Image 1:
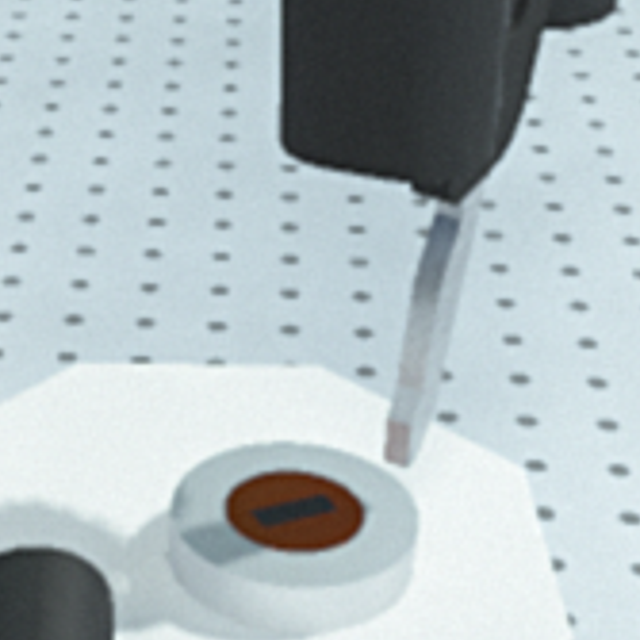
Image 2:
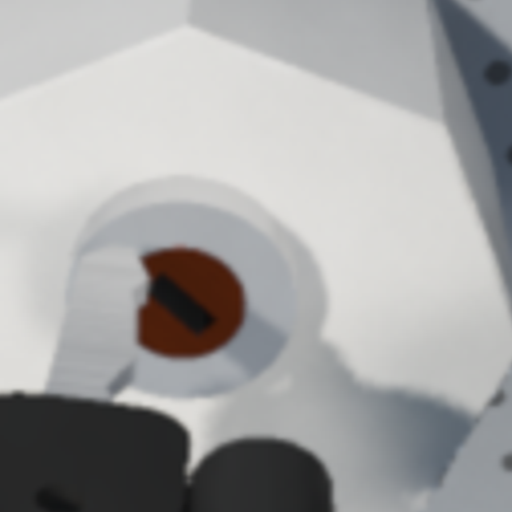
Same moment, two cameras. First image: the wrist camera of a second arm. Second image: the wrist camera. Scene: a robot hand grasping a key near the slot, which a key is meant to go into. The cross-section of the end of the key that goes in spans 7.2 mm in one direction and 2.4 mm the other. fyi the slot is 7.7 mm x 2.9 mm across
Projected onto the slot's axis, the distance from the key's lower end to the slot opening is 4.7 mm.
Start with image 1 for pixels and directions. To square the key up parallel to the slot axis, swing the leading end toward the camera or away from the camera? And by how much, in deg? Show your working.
Leading end at (399, 459)
20 mm back along its center line: (441, 267)
If it were straight, that would be at (426, 267)
The difference has a component of 1.6 px away from the camera
At about 5.65 px/mm, that's 1.6 / 5.65 = 0.3 mm
Its rear end leans asin(0.3 / 20) = 1° that way, so its leading end points toward the camera
Answer: Away, 1°
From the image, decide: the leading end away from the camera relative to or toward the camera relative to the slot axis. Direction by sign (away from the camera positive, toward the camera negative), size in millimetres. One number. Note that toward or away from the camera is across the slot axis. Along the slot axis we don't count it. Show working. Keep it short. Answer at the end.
Image 1: leading end at (399, 459), slot at (294, 510)
Image 2: leading end at (121, 258), slot at (180, 304)
Let g be the gap along the axis, d the offset away from image 1's camera, and s the offset to the right in image 1
s ≈ 9.0 mm
In image 1 it looks 5.6 mm out along the axis: 0.81 g + 0.59 d - 0.02 s = 5.6
In image 2 it looks -6.0 mm across the axis (right is positive): -0.95 d - 0.32 s = -6.0
Solving: g = 4.7 mm, d = 3.3 mm
Answer: +3.3
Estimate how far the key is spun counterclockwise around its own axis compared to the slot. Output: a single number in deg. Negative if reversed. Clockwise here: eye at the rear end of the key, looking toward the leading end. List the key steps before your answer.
Across its leading end, its midline runs from (387, 455) to (411, 464)
Matched to the slot, that would run from (393, 452) to (405, 467)
So it's rolled about 39° counterclockwise
Answer: +39
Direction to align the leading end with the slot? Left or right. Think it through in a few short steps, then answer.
Leading end at (399, 459), slot at (294, 510)
Gap along the axis ≈ 4.7 mm
Pushed straight in, it lands at (393, 501)
Its miss has a component of 97.3 px right
Scale that way ≈ 10.87 px/mm
Offset = 97.3 / 10.87 = 9.0 mm
Answer: Left
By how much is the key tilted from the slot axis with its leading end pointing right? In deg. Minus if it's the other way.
-3
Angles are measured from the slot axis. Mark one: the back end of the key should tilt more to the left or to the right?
left
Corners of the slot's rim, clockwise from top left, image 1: (249, 510), (324, 493), (338, 510), (263, 528)
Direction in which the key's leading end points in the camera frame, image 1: [-0.04, 0.79, 0.62]
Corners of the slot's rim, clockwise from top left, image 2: (142, 289), (162, 271), (218, 319), (197, 336)
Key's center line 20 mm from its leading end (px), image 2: (96, 363)
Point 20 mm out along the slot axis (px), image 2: (169, 419)
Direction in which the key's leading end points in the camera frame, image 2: [0.12, -0.54, 0.83]
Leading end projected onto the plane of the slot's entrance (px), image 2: (125, 233)
